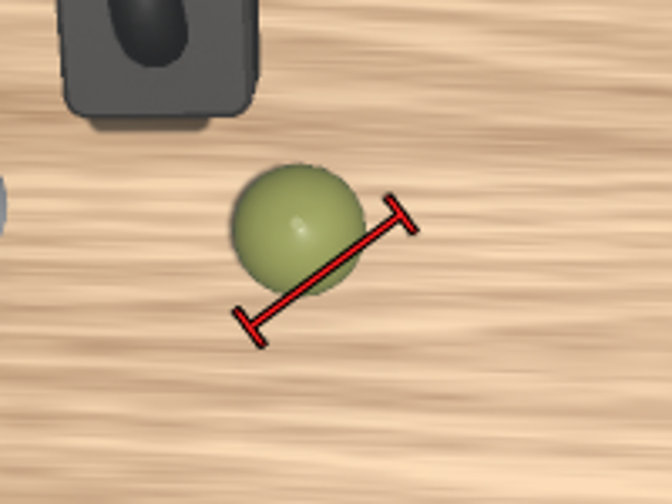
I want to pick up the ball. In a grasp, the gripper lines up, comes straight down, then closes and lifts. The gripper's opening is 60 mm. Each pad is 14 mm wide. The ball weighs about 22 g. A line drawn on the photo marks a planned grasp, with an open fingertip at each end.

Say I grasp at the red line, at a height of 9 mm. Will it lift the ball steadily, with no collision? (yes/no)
yes
